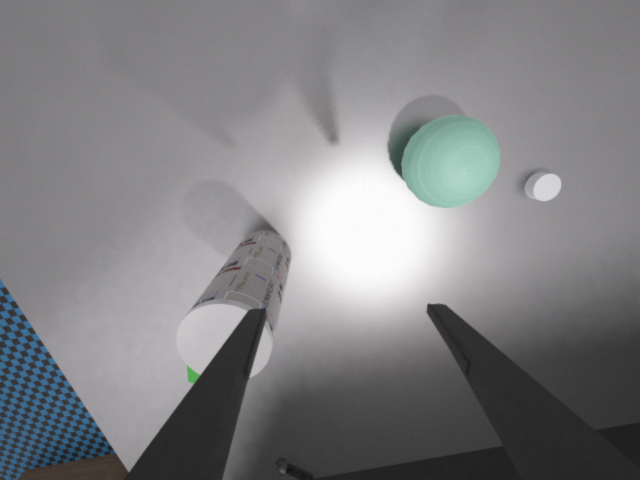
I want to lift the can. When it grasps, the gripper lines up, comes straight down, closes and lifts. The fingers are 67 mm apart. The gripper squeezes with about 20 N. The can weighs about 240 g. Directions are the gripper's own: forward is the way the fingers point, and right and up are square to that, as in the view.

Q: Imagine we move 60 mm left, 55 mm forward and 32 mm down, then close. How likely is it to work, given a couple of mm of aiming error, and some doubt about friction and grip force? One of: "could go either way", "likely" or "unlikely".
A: could go either way

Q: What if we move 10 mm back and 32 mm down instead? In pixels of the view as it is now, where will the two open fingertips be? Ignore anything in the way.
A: [269, 391] and [429, 386]

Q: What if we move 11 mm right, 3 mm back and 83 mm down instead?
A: [301, 457] and [435, 454]

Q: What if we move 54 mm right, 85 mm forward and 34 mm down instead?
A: [363, 284] and [455, 282]

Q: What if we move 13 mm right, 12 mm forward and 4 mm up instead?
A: [299, 288] and [447, 284]

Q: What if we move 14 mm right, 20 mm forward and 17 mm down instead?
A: [304, 318] and [437, 315]

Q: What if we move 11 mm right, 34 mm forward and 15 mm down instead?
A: [298, 299] and [421, 296]

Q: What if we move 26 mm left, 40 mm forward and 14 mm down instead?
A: [234, 295] and [352, 292]
